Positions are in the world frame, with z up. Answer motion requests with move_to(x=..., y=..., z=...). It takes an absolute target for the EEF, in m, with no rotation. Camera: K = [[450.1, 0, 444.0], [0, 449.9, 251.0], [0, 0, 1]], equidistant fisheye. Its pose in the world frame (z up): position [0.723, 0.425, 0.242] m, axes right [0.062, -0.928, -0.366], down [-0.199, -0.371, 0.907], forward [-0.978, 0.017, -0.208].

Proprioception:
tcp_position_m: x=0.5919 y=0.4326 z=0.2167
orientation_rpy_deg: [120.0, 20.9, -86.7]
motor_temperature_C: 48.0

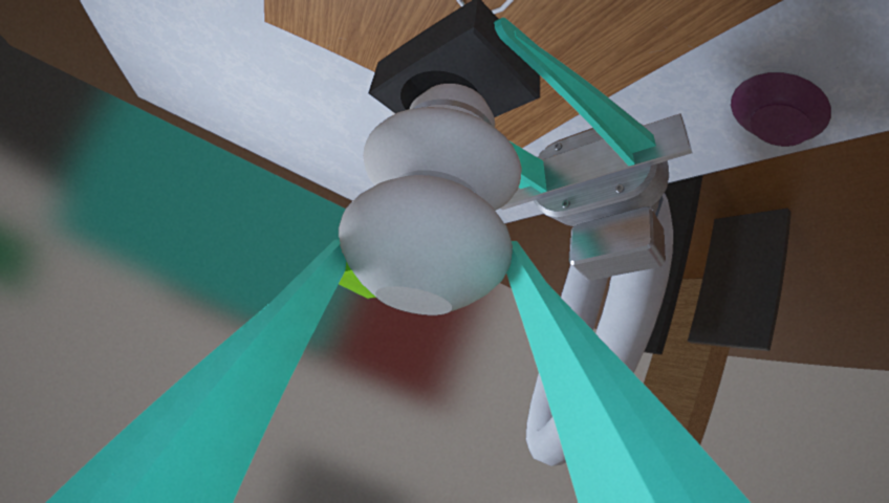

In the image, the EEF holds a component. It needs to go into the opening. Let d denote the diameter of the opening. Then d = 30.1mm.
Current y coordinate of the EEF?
0.4326 m
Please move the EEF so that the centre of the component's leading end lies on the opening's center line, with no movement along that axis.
move_to(x=0.5837, y=0.4374, z=0.2198)
